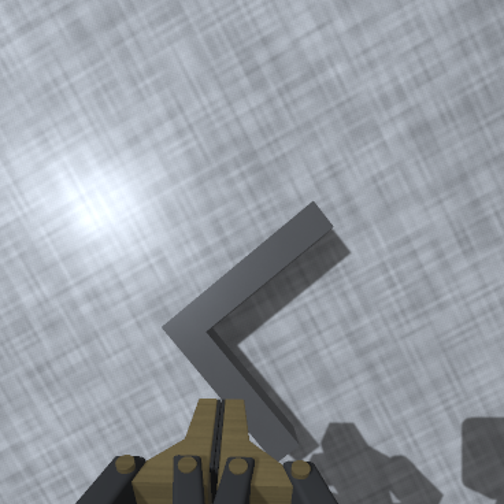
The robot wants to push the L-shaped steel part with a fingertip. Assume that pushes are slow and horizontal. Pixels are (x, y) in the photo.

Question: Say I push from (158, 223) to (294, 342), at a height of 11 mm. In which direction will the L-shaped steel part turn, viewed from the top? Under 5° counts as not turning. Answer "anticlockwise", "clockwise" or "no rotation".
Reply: clockwise
